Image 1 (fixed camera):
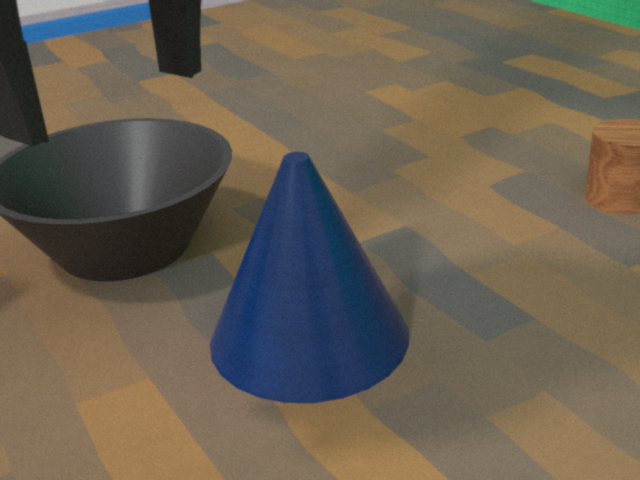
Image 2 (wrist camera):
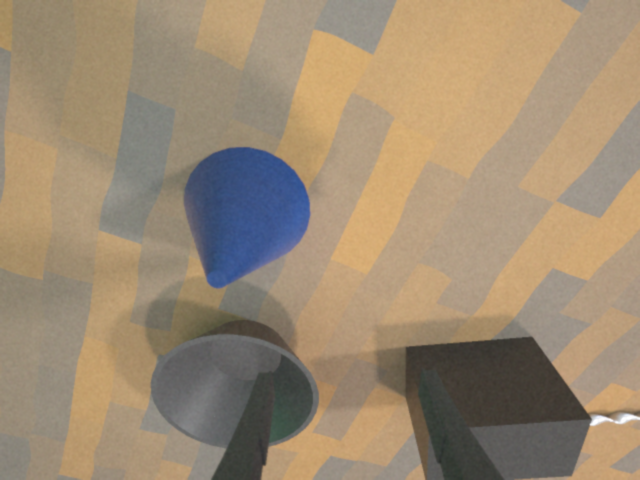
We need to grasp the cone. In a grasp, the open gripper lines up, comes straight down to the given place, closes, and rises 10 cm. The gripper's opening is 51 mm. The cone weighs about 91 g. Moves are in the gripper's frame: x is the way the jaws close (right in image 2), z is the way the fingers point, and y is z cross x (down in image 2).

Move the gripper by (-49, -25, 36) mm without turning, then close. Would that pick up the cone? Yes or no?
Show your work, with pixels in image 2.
Open fingertips: (158, 270) and (283, 268)
Their height above the table: 64 mm
Way in: clear.
The fingers overlap it by 6 mm from their tips.
Width at the pads: 12 mm
Once gripped, the pads press on it about 25° from head-on.
Weight: about 91 g
Center of mass: (240, 224), 1 mm horizontally from the middle of where it's gripped
The pads can hold that.
Answer: Yes
